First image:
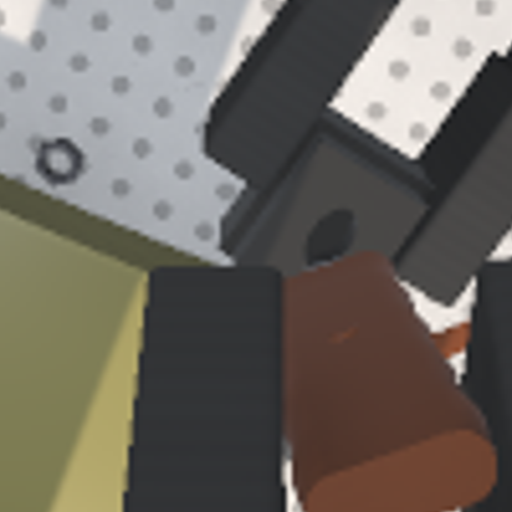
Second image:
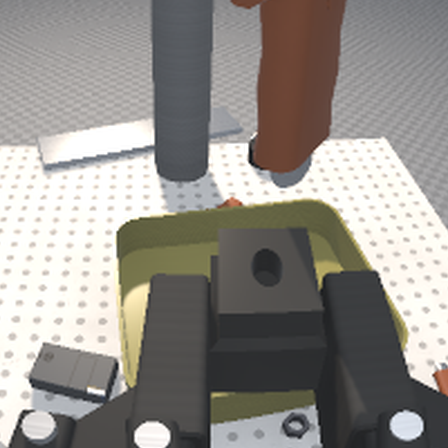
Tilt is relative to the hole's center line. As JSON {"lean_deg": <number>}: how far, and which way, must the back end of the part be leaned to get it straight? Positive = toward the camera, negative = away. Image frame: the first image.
{"lean_deg": -3}

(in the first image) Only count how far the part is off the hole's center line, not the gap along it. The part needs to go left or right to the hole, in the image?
Right

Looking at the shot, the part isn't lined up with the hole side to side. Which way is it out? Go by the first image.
Left

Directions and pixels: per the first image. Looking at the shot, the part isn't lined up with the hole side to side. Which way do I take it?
Right

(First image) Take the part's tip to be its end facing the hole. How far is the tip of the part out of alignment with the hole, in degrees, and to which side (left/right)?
3 degrees, left

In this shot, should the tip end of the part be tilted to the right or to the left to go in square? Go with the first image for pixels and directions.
It should be tilted to the right.

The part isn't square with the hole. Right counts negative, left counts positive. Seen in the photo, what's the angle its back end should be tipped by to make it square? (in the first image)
3°

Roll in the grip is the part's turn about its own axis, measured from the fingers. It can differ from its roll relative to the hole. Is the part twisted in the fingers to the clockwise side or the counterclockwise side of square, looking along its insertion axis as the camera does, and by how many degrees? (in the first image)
the counterclockwise side, 19 degrees

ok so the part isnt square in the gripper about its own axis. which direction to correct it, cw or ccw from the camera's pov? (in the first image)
cw

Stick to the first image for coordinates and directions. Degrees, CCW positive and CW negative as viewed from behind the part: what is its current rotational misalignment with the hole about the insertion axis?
-37°

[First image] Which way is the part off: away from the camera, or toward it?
toward
